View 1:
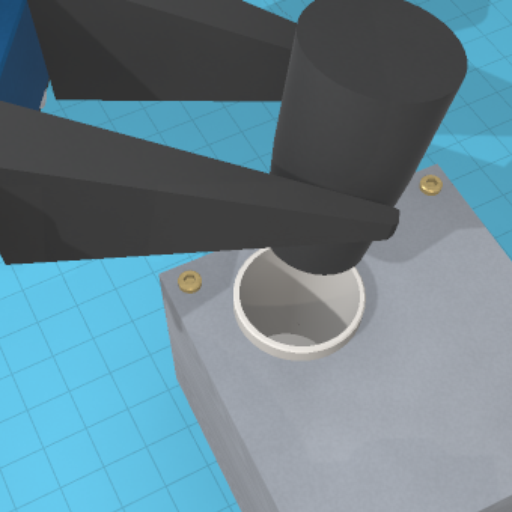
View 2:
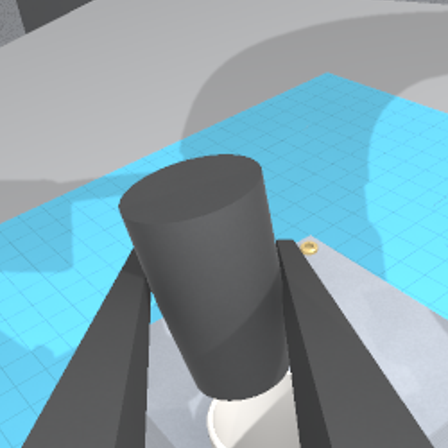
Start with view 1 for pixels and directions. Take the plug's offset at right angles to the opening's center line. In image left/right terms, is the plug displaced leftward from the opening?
No
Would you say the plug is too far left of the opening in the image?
No
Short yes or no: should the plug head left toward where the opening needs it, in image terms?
Yes
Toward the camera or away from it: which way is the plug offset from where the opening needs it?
Away
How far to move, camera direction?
5.0 mm toward the camera.
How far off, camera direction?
5.0 mm too far from the camera.
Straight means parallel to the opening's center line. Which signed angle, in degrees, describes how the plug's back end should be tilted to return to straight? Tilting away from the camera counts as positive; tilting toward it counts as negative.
-7.4°
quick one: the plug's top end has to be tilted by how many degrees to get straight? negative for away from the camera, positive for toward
+7.4°
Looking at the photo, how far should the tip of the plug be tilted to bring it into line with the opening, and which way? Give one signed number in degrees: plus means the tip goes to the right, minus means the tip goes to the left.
7.4°
